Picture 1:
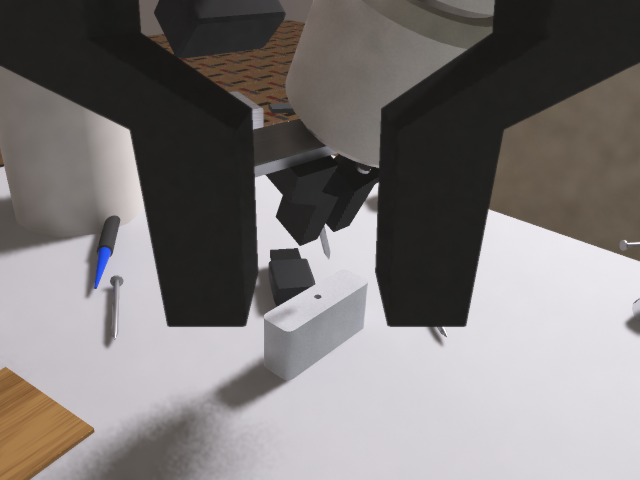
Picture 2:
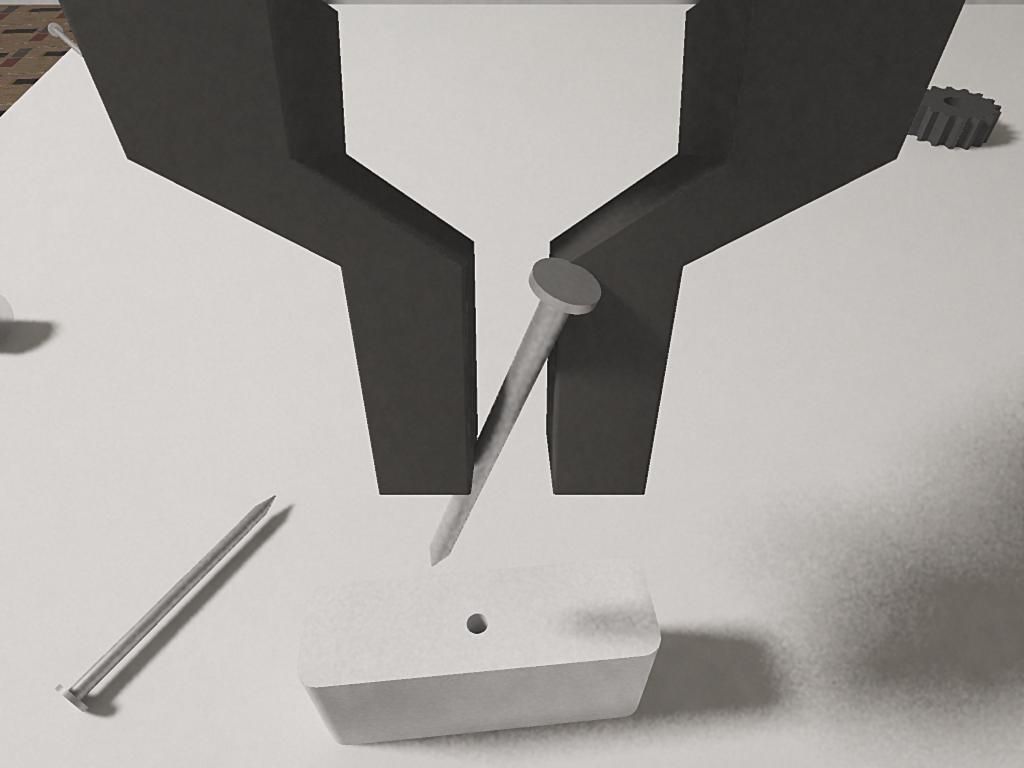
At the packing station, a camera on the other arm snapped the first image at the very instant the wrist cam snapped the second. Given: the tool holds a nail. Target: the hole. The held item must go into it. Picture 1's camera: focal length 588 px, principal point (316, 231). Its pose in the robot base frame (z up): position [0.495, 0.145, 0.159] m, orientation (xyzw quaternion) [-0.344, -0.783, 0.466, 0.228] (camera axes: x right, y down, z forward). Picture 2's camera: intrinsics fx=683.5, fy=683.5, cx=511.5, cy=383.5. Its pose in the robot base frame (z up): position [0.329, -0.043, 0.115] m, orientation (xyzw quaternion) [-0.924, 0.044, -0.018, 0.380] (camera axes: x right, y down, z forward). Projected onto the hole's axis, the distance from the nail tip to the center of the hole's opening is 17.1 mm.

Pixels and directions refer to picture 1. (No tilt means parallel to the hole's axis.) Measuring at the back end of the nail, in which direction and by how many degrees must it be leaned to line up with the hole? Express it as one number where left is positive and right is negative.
-12°
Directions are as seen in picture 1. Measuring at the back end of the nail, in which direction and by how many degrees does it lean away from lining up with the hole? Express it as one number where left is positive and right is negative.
+12°
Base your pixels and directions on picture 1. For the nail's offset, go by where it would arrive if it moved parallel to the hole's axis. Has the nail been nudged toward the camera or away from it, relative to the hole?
Away from it
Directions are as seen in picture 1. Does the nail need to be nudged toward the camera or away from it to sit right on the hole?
Toward it
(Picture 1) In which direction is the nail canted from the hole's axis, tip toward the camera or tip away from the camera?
away
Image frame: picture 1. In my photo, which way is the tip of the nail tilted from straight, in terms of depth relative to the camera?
Away from the camera
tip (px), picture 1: (329, 259)
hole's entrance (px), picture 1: (317, 296)
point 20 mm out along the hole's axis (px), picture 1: (319, 257)
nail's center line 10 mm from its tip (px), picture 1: (324, 242)
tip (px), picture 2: (432, 564)
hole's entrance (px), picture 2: (477, 623)
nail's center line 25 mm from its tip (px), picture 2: (484, 454)
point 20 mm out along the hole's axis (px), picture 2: (471, 555)
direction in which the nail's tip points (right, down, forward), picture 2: [-0.31, 0.68, 0.67]
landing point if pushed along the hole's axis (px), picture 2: (441, 621)
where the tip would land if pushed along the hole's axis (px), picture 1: (327, 292)
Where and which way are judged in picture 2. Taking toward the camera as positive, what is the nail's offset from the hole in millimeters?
-1 mm
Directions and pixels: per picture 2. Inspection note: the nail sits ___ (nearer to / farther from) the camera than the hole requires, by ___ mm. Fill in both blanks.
Farther from, 1 mm
